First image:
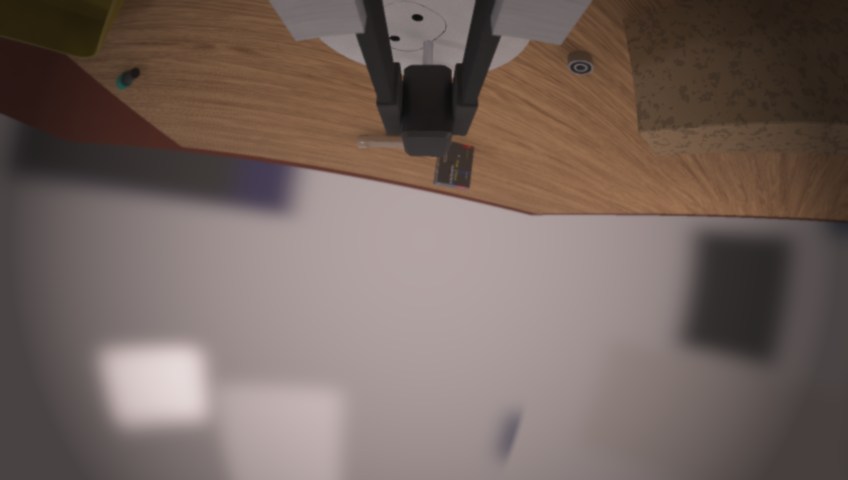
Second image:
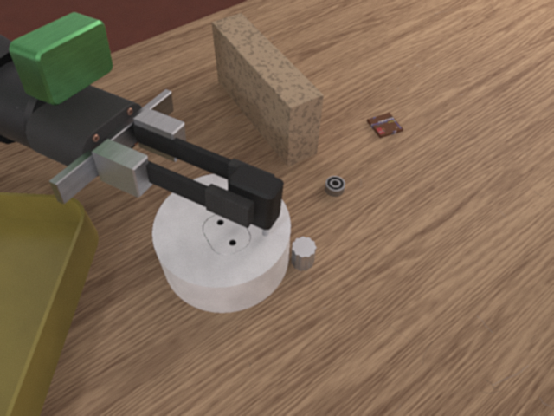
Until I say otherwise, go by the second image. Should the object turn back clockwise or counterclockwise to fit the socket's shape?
clockwise
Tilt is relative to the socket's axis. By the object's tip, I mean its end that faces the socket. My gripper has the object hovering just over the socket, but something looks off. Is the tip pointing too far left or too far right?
Too far left.
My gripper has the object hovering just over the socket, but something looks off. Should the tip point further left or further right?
Further right.
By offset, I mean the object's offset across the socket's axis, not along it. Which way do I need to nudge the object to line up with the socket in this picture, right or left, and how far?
Left, 18.4 mm
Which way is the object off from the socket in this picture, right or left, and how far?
Right, 18.4 mm
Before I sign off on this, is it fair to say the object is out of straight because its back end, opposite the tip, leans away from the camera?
Yes
